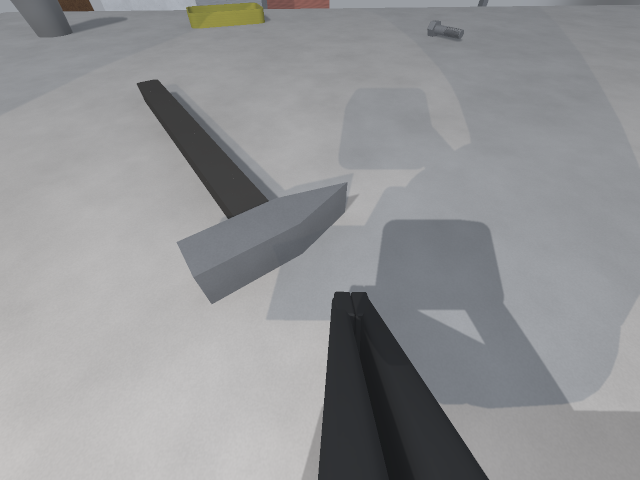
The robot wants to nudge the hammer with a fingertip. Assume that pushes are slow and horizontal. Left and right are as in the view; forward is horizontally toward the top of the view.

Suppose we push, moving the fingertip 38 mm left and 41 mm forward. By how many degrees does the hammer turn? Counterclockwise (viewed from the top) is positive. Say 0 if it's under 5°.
0
